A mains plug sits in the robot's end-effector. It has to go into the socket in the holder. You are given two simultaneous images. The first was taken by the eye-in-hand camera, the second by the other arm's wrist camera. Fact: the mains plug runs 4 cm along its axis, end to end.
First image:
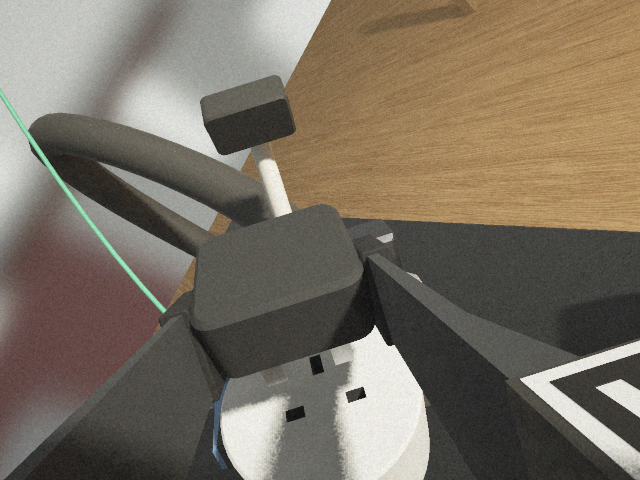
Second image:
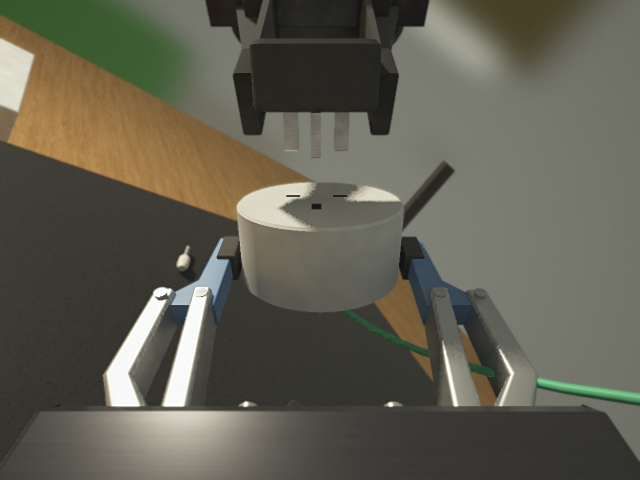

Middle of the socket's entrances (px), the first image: (320, 381)
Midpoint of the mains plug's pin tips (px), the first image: (306, 345)
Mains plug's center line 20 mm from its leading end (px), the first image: (289, 304)
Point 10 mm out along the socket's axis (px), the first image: (313, 364)
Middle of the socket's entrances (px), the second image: (316, 201)
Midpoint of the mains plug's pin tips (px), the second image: (316, 153)
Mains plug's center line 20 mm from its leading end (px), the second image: (316, 103)
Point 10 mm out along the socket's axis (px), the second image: (316, 179)
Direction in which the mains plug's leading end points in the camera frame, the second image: [0.00, 0.93, 0.38]
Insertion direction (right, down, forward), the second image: [0.00, 0.93, 0.38]
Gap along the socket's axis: 20.8 mm
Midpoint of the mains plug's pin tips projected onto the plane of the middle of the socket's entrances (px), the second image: (316, 201)
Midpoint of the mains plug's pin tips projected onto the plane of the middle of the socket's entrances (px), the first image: (320, 381)
